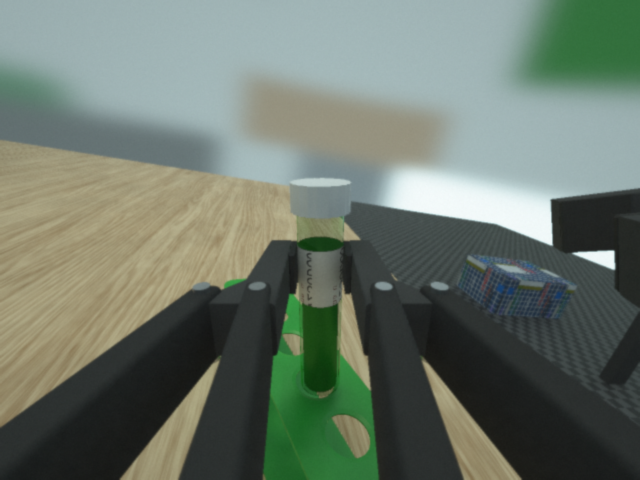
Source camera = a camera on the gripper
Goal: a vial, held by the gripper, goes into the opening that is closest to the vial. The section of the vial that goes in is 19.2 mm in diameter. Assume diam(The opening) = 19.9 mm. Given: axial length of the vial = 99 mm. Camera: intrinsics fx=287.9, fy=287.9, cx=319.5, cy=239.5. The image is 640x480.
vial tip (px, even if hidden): (320, 381)
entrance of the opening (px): (315, 380)
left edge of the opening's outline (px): (296, 375)
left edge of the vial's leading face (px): (303, 379)
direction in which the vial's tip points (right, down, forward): [0.00, 0.95, 0.33]
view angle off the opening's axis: 46°
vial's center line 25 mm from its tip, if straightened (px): (330, 340)
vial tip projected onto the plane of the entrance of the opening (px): (319, 385)
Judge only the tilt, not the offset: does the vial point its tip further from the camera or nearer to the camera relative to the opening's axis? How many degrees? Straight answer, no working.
2° further
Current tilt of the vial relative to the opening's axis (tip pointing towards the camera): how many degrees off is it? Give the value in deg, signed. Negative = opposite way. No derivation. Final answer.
-2
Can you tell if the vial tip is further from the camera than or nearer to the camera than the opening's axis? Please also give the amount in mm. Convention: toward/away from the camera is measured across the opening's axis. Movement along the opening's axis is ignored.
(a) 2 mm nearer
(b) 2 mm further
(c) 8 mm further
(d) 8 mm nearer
a
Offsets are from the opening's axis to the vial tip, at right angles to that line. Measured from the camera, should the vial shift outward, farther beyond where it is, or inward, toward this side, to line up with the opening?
Outward
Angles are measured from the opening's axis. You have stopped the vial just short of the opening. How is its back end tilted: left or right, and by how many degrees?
Left, 10°
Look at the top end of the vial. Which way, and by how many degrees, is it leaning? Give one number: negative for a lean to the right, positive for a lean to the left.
+10°
